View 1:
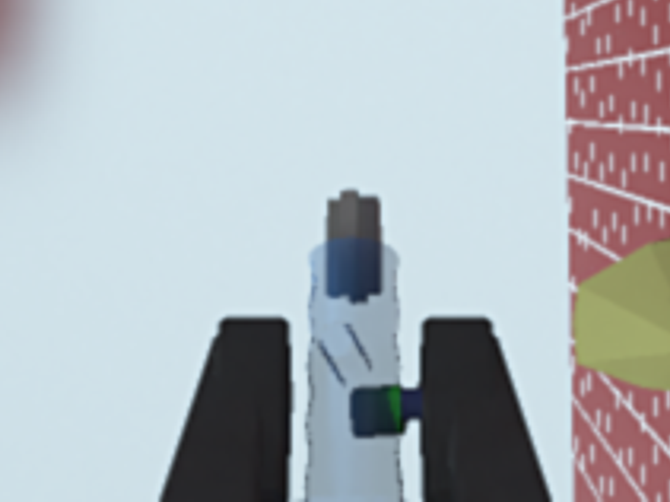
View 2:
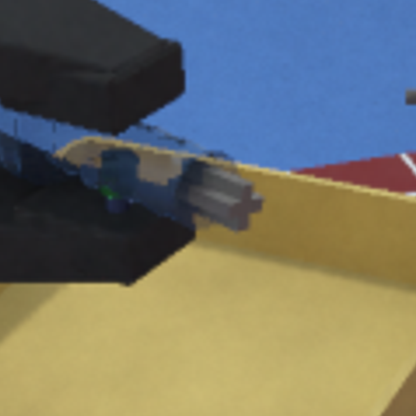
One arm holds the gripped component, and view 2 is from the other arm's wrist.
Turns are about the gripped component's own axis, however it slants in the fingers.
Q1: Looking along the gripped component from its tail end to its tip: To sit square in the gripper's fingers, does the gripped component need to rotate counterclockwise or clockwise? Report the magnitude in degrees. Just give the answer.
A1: clockwise, 12°

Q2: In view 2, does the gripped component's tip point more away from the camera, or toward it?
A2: toward

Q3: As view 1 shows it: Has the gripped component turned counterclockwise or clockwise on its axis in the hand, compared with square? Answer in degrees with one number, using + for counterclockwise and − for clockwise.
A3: 12

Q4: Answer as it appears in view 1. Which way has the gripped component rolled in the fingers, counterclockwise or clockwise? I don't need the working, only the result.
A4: counterclockwise
